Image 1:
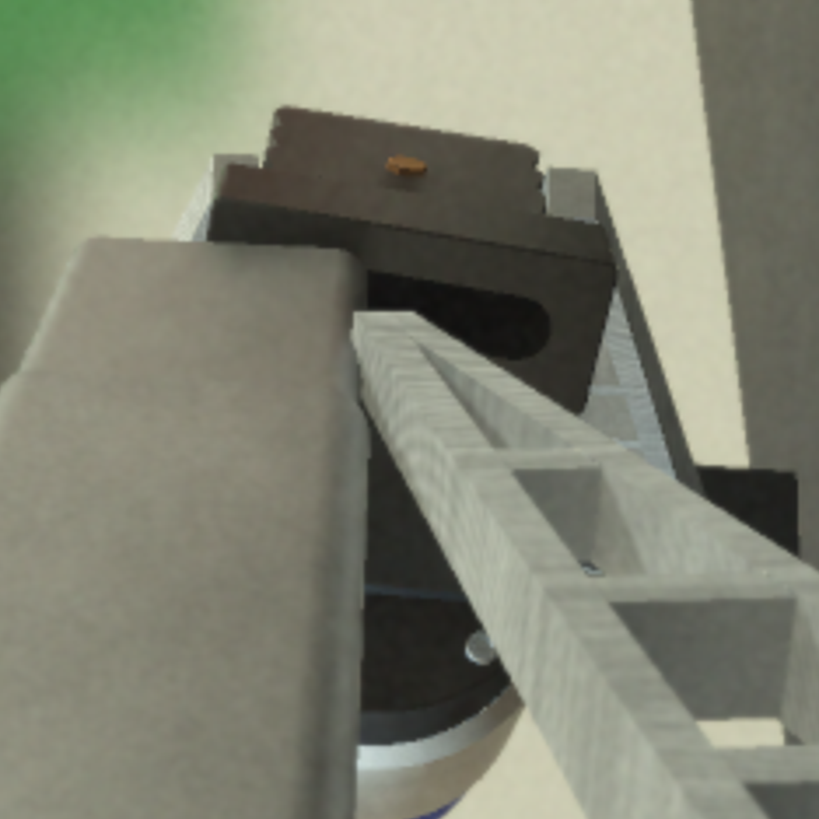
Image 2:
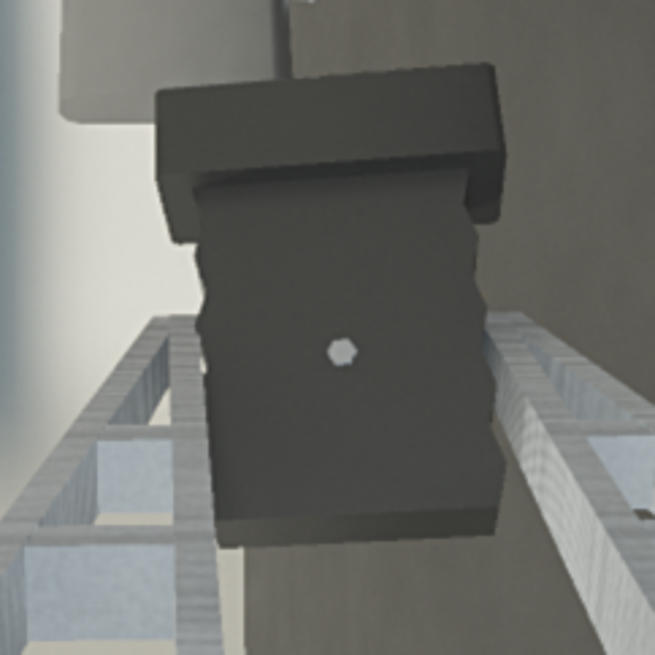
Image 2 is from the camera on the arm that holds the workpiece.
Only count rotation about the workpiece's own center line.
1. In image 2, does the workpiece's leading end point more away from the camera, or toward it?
Away
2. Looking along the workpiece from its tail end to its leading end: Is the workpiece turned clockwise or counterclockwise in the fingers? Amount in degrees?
Counterclockwise, 7 degrees
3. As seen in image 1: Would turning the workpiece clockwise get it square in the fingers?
No
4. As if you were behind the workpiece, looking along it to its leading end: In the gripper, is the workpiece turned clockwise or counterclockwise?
Counterclockwise
